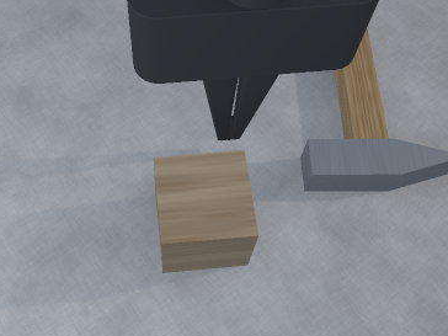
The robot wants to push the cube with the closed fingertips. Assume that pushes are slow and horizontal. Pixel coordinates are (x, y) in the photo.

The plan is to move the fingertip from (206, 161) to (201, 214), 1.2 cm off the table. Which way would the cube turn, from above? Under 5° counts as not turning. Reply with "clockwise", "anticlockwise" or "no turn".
no turn

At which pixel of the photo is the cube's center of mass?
(202, 213)

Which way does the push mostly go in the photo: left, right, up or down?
down
